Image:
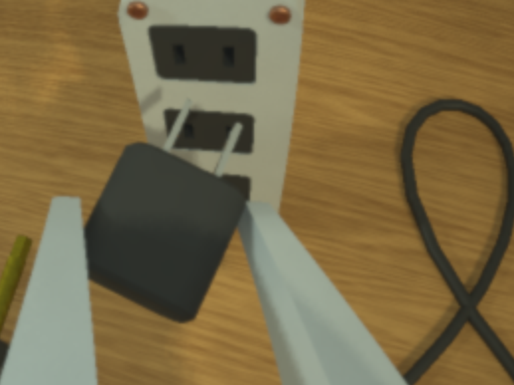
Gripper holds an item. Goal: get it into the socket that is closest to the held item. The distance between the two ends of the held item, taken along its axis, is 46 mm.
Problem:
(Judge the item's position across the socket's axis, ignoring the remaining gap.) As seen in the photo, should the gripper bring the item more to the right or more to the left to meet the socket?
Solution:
It should bring it more to the left.
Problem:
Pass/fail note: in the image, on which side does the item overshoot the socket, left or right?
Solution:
Right
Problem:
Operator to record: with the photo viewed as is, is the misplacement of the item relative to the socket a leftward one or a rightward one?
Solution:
Rightward
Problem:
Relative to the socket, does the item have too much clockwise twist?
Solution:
Yes.
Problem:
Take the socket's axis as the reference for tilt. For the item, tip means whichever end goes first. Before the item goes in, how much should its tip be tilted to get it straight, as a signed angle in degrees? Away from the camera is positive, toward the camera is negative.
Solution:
+8.1°
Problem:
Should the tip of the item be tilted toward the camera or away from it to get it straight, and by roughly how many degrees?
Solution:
Away from the camera, 8.1°
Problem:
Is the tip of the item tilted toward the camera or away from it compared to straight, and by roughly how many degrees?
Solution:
Toward the camera, 8.1°
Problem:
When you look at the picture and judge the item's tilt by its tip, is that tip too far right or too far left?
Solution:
The tip is too far right.
